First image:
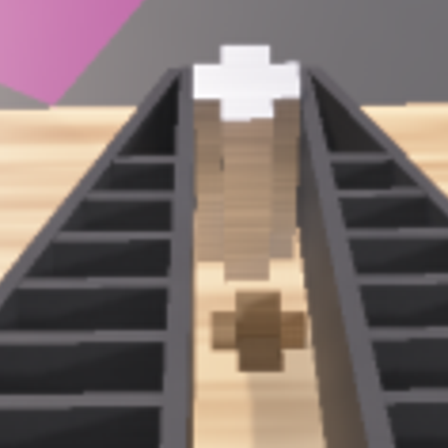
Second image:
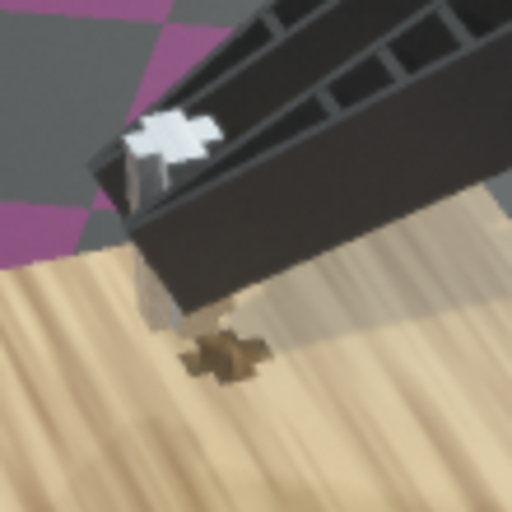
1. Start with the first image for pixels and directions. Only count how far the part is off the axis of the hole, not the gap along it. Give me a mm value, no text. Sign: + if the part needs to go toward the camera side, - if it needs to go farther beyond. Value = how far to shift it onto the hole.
5.7

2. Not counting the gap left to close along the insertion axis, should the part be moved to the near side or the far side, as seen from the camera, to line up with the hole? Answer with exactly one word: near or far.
near

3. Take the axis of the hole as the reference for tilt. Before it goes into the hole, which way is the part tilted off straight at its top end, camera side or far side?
Far side

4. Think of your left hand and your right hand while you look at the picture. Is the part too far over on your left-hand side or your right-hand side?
It's too far over on the left-hand side.

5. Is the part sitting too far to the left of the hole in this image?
Yes
